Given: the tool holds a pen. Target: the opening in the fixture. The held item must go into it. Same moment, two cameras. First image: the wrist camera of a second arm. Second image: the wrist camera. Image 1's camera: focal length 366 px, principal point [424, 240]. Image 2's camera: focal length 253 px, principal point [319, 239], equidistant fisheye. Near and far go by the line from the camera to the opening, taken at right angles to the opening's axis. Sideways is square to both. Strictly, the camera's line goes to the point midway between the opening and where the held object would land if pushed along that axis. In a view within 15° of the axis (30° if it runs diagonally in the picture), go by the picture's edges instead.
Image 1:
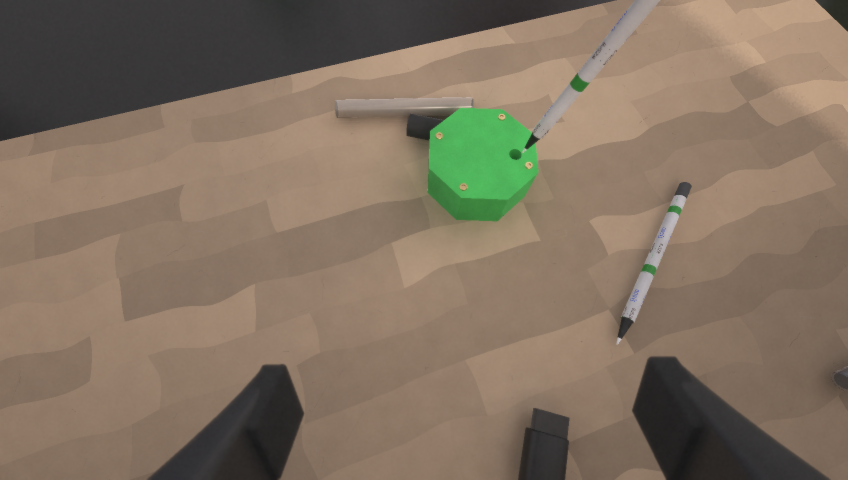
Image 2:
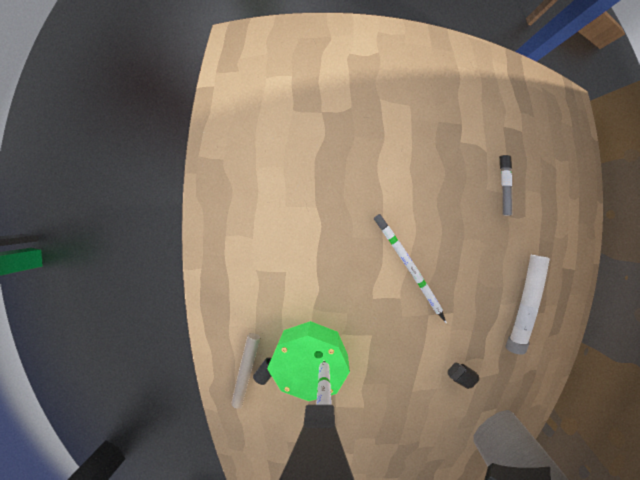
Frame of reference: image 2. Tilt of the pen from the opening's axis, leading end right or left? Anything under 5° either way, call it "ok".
ok
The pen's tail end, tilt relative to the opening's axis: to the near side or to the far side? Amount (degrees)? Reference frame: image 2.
Near side, 16.0°
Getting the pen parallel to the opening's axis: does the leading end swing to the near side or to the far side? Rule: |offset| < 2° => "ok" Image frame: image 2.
Near side
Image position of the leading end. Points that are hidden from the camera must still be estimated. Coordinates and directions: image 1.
[522, 152]
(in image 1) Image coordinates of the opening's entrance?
[515, 154]
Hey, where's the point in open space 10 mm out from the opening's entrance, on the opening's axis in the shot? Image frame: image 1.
[519, 145]
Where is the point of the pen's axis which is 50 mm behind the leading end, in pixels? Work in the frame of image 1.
[569, 95]
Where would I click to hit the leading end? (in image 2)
[324, 360]
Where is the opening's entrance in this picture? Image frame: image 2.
[318, 354]
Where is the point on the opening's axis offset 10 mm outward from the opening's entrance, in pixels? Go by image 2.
[317, 360]
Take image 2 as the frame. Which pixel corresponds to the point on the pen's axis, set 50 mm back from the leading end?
[324, 379]
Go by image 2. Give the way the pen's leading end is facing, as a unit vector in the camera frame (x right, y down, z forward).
[0.02, 0.19, 0.98]
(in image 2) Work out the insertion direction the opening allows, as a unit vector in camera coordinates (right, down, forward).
[0.05, -0.08, 1.00]
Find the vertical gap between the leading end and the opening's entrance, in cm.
1.00 cm
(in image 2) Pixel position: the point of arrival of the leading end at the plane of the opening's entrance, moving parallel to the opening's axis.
[324, 355]
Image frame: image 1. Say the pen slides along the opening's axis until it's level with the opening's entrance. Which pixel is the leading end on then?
[518, 161]
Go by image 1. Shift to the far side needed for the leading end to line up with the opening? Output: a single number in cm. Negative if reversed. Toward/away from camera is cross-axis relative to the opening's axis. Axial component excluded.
+0.42
